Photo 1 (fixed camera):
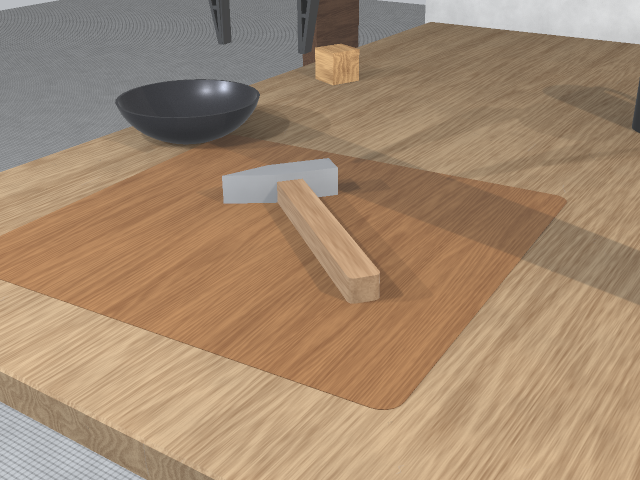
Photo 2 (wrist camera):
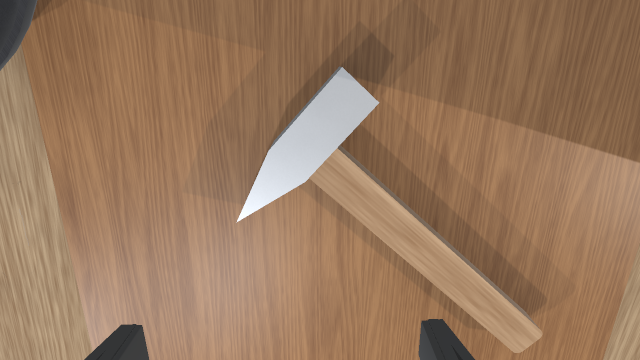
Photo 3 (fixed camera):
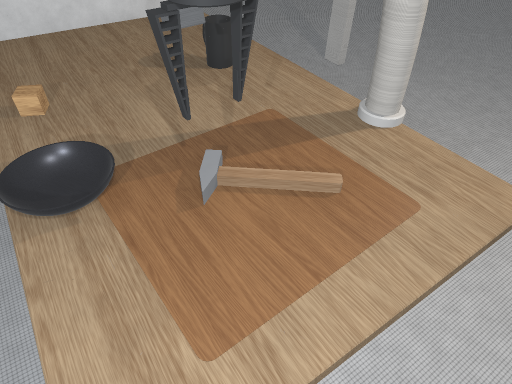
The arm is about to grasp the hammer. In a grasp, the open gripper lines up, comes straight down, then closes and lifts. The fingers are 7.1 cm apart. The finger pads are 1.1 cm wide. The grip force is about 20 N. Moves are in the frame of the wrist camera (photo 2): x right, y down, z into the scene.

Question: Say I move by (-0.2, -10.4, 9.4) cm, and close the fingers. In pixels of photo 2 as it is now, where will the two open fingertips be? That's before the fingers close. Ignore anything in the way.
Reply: (229, 60) and (365, 58)

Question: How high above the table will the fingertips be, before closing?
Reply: 1.6 cm

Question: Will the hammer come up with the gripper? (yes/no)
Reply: no
